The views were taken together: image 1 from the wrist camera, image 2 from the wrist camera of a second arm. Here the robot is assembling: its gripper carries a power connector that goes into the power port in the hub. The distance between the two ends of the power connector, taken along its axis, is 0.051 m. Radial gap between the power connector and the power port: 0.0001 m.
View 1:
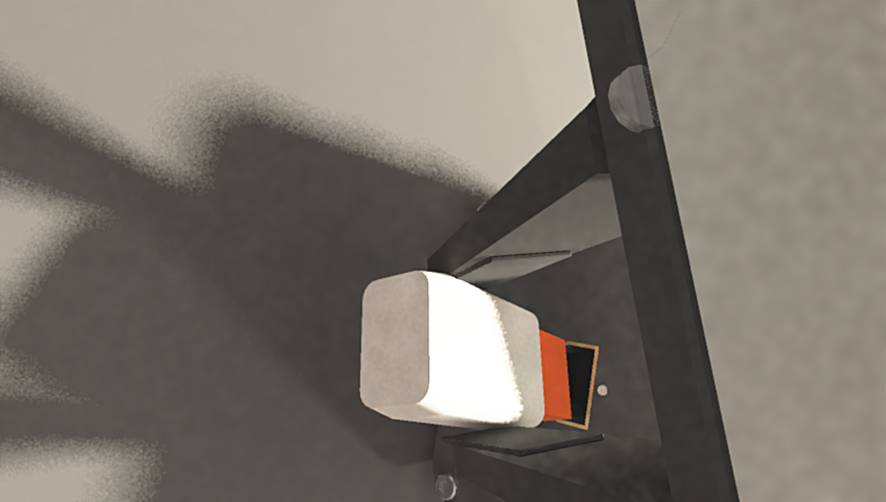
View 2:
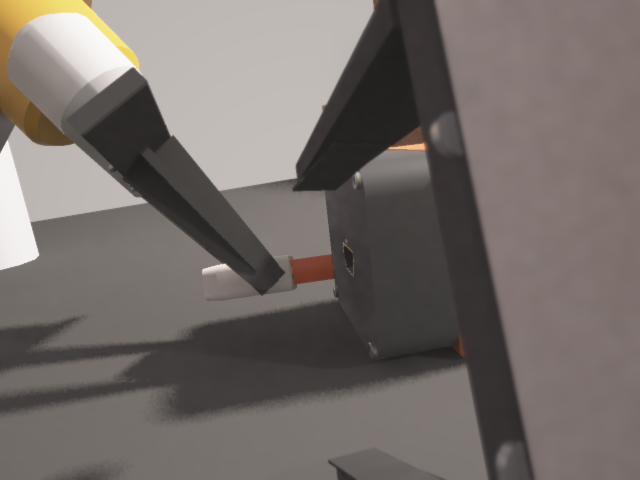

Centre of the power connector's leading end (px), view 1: (546, 381)
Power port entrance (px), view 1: (568, 382)
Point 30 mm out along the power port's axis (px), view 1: (498, 387)
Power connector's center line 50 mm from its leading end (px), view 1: (396, 339)
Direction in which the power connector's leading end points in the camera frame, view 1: [0.56, 0.28, 0.78]
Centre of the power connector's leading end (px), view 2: (333, 266)
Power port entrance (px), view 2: (348, 259)
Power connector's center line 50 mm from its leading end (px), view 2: (211, 284)
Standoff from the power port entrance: 7 mm
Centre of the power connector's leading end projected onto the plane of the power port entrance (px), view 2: (349, 264)
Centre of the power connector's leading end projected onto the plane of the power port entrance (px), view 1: (560, 380)
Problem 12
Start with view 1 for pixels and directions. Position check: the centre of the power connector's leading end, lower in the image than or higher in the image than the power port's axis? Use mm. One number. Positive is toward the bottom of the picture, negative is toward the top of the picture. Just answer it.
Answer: -1
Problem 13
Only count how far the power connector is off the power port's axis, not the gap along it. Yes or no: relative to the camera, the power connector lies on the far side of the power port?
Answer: Yes
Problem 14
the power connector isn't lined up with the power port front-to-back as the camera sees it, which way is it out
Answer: back, away from the camera
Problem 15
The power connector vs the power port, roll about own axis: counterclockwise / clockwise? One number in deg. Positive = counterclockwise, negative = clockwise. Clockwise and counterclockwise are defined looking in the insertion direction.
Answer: +17
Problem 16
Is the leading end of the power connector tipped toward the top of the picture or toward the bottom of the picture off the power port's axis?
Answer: Down
